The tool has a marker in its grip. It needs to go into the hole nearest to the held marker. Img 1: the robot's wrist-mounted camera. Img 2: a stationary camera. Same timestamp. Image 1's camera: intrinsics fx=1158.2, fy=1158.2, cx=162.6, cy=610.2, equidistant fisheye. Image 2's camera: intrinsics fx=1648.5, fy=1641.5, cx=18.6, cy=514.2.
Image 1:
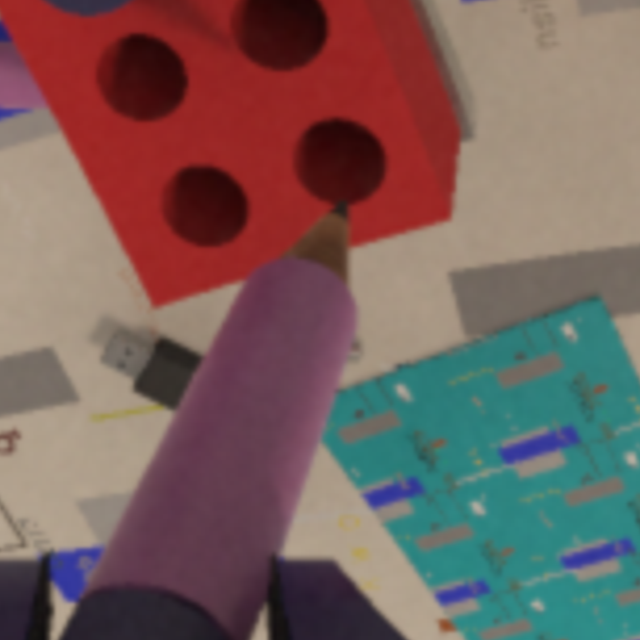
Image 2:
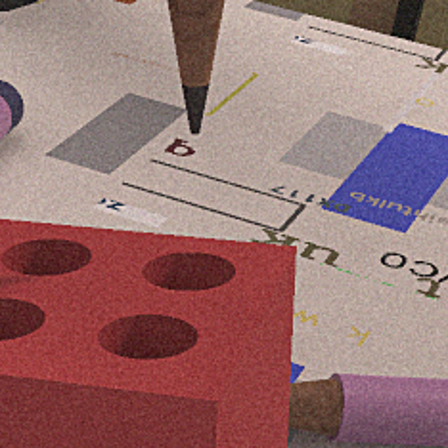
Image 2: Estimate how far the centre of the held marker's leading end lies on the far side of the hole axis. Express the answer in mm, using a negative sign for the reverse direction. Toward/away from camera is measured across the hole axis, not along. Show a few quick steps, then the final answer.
Image 2: leading end at (195, 132), hole at (188, 271)
Image 1: leading end at (343, 205), hole at (339, 162)
Let g be the gap along the axis, d the offset away from image 2's camera, and s the offset to the right in image 2
s ≈ 0.9 mm
In image 2 it looks 24.1 mm out along the axis: 0.91 g + 0.41 d = 24.1
In image 1 it looks 6.2 mm out along the axis: 0.36 g - 0.77 d + 0.53 s = 6.2
Solving: g = 24.6 mm, d = 4.1 mm
Answer: 4.1

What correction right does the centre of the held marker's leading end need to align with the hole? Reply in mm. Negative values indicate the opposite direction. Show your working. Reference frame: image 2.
Leading end at (195, 132), hole at (188, 271)
Gap along the axis ≈ 24.6 mm
Pushed straight in, it lands at (193, 262)
Its miss has a component of 5.0 px right
Scale that way ≈ 5.52 px/mm
Offset = 5.0 / 5.52 = 0.9 mm
Answer: -0.9

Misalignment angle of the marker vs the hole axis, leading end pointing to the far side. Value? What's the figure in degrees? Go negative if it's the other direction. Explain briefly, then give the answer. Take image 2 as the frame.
If it were straight, the marker would be seen about 70° from end-on
It's seen about 68° from end-on
Its tail end leans 70 - 68 = 2° to the near side, so its leading end points to the far side
Answer: 2

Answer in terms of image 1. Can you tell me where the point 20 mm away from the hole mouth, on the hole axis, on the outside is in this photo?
(324, 202)

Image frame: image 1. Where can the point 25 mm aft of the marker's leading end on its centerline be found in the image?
(314, 273)

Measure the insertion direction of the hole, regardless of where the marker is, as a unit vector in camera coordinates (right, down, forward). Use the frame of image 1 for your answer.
[0.26, -0.66, 0.71]

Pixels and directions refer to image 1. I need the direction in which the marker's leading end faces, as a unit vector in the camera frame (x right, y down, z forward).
[0.29, -0.67, 0.68]

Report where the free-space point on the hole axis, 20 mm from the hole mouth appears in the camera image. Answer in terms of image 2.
(189, 166)

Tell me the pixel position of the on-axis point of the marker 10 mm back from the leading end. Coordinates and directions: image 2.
(195, 77)

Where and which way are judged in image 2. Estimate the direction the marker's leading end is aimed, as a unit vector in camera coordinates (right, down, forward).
[0.05, 0.81, 0.58]

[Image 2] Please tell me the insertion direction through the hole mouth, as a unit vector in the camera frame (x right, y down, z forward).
[0.05, 0.84, 0.54]

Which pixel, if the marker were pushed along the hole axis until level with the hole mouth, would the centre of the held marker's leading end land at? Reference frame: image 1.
(360, 155)

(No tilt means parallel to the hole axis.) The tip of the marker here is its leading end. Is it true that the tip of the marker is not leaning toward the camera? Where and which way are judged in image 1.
No

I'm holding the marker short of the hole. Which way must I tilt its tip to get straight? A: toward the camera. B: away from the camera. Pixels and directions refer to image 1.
B
